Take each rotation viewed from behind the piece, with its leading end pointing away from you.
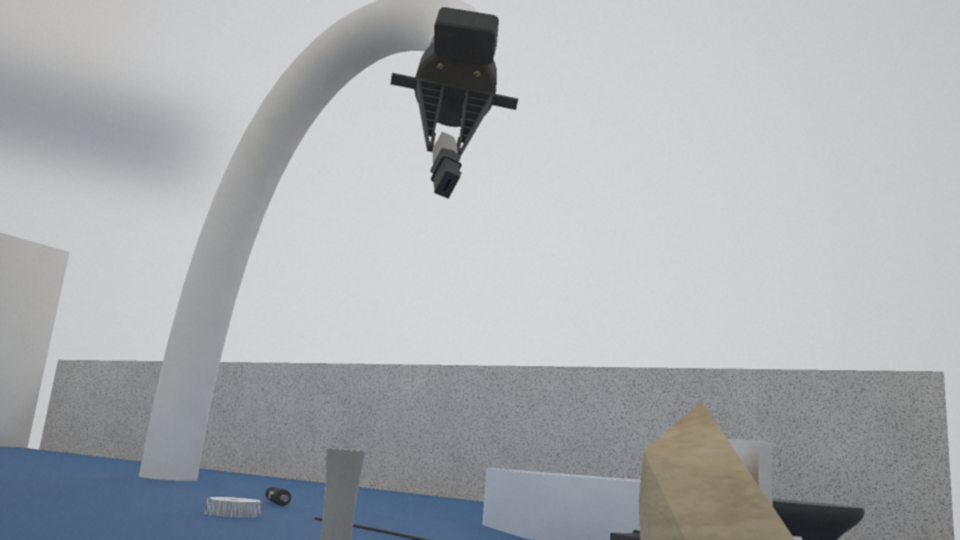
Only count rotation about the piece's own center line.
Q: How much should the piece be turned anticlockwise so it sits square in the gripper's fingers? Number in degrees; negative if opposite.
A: -15
